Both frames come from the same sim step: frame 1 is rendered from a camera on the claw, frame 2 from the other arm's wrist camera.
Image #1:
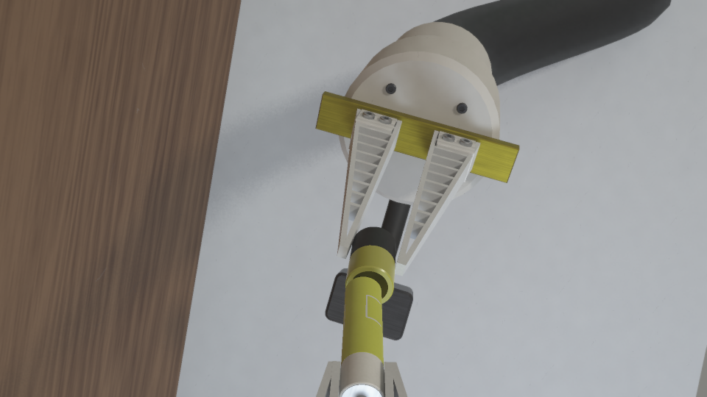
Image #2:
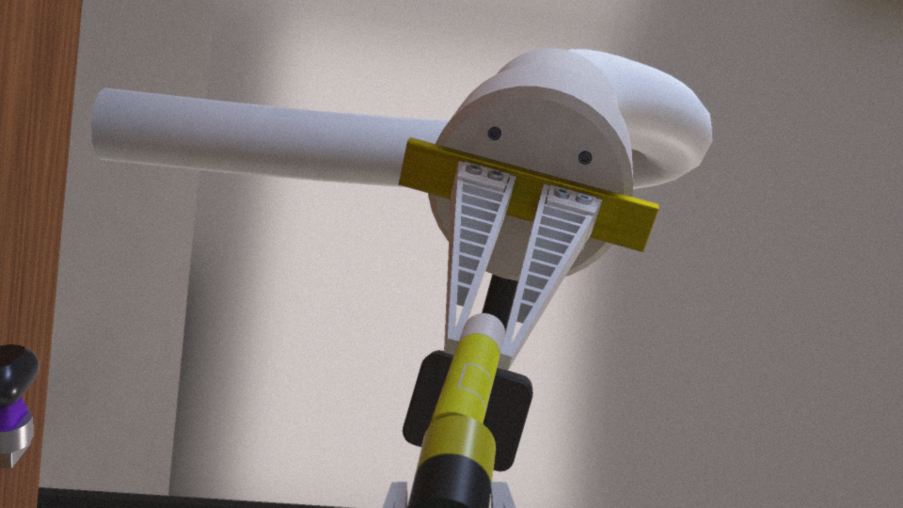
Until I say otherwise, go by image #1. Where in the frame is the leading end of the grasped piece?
(363, 291)
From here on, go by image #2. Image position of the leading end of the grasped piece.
(453, 434)
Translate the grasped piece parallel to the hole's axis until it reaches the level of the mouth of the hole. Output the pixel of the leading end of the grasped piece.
(451, 447)
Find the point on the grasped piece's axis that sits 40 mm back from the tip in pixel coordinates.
(482, 338)
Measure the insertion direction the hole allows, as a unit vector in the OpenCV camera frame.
[-0.12, 0.42, -0.90]
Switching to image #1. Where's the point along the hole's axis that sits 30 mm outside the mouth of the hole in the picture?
(361, 353)
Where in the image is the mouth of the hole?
(369, 287)
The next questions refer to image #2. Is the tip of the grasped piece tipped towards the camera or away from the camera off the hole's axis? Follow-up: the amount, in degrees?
Towards, 1°
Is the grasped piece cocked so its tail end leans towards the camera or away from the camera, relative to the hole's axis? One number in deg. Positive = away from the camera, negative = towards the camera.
1
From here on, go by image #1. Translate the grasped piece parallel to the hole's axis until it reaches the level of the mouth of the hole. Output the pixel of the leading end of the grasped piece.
(364, 283)
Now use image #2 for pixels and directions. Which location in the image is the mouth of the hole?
(459, 444)
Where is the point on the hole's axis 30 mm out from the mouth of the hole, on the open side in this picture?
(473, 363)
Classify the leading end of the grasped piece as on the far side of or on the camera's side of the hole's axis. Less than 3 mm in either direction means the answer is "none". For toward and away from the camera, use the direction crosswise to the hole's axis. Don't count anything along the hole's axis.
none
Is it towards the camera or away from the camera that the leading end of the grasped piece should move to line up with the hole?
Towards
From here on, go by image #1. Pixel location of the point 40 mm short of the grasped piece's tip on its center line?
(362, 388)
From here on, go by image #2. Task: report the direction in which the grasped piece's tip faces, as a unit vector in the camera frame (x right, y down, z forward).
[-0.18, 0.40, -0.90]
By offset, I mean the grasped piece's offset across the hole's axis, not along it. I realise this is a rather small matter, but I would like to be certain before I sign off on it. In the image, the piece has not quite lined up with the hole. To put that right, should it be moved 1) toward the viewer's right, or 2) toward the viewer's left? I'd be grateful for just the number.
1
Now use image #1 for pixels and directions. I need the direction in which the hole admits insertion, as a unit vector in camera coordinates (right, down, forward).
[0.09, -0.45, 0.89]
